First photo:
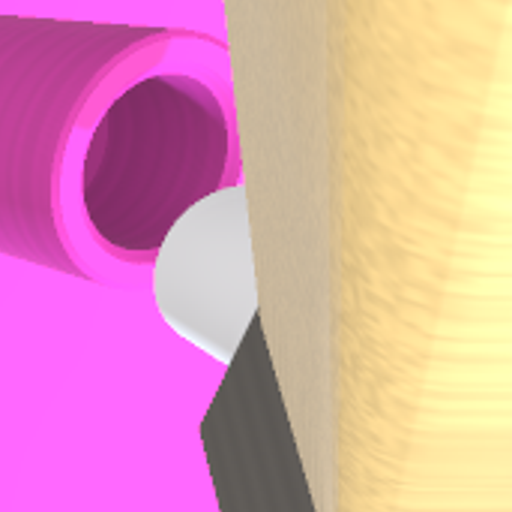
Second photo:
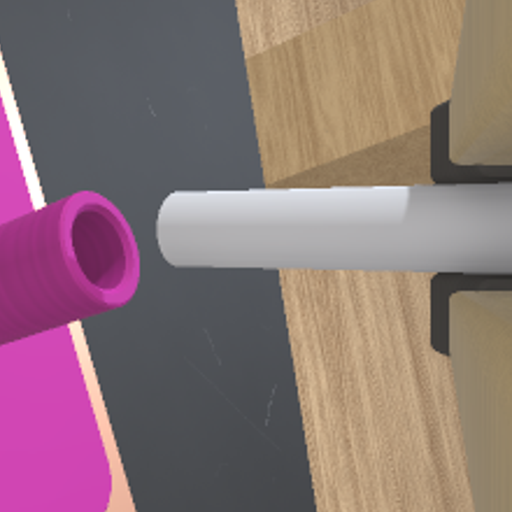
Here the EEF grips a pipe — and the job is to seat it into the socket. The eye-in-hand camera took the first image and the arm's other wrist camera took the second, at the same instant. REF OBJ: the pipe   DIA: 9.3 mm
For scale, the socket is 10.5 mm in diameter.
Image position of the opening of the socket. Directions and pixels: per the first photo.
(162, 165)

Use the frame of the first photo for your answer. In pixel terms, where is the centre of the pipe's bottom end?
(232, 267)

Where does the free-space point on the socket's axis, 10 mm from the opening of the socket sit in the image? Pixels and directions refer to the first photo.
(266, 185)

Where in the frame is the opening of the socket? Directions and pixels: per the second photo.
(103, 248)

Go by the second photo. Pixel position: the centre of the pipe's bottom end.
(177, 229)

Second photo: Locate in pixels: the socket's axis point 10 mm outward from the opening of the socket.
(166, 224)

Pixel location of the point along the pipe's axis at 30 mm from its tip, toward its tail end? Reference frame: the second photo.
(409, 228)

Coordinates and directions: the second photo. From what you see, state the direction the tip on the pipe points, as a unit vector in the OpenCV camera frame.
[-0.84, 0.00, 0.54]

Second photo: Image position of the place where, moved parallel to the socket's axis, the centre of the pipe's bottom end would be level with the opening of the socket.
(126, 248)

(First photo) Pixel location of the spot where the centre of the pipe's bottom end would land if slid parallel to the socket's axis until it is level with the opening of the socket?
(148, 245)

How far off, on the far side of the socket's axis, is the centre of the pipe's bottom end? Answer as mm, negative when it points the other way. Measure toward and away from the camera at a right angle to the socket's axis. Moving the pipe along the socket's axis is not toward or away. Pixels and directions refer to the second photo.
4.7

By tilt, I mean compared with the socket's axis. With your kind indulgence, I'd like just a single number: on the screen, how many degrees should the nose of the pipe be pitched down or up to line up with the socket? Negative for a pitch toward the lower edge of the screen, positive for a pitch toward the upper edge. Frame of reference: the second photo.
-17°

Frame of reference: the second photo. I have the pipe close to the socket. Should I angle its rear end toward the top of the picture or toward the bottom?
Top
